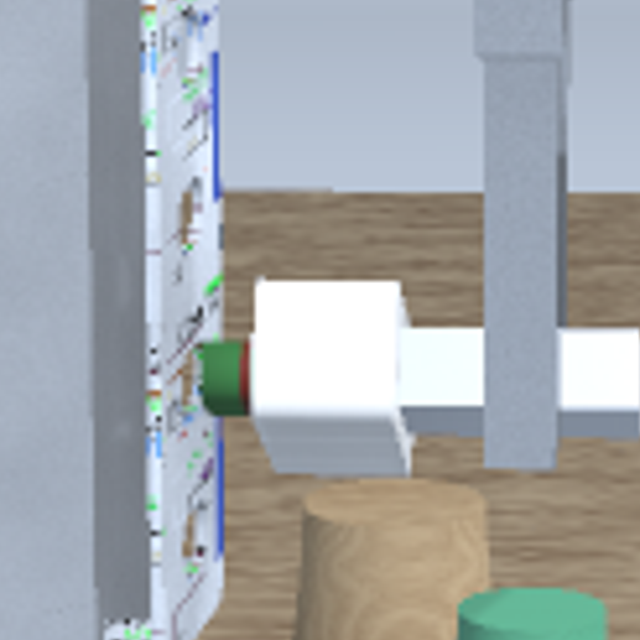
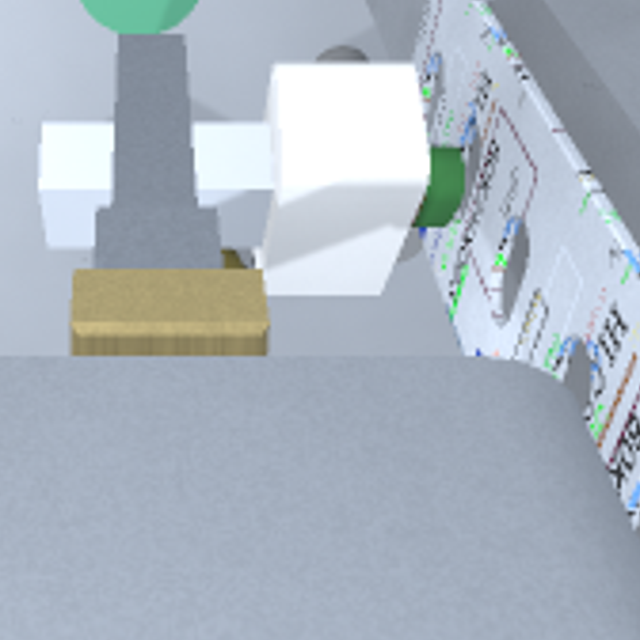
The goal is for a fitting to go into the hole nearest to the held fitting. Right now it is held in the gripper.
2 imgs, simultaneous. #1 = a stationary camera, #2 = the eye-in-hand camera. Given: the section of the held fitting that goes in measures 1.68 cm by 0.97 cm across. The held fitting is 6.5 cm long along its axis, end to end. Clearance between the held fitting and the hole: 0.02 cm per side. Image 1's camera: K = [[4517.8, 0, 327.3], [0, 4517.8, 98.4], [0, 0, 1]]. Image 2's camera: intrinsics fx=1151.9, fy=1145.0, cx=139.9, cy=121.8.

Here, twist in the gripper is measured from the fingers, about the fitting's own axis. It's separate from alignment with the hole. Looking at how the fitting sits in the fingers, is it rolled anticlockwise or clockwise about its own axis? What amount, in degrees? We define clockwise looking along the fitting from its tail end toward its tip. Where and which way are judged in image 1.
27° clockwise
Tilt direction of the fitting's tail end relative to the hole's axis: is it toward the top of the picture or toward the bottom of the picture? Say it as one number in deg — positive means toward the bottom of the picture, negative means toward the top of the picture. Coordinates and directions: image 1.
-1
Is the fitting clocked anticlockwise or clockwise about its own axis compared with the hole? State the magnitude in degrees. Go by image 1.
27° clockwise
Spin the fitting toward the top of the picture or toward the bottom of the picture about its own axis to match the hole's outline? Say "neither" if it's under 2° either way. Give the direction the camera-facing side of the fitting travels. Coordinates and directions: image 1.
Down
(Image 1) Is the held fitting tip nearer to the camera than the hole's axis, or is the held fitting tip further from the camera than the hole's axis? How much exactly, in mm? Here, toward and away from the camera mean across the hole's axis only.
3 mm further
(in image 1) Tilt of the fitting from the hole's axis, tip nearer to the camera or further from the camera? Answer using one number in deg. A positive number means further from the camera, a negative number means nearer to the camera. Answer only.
-5
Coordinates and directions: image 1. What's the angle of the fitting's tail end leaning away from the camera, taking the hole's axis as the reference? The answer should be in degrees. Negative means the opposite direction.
5
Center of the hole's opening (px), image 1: (193,378)
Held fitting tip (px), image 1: (205,378)
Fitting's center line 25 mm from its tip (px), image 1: (371,380)
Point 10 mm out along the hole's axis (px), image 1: (259,381)
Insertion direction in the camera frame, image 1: [-0.98, -0.03, 0.18]
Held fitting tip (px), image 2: (452,187)
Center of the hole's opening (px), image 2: (464,174)
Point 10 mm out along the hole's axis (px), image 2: (402,169)
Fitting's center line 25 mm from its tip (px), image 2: (295,187)
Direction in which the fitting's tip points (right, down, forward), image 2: [1.00, 0.00, 0.00]
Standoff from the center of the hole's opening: 1 mm
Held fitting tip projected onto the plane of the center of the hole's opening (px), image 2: (459,187)
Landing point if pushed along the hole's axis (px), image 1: (197,377)
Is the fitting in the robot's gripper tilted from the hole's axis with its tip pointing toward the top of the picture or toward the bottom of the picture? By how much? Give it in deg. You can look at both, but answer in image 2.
5° up
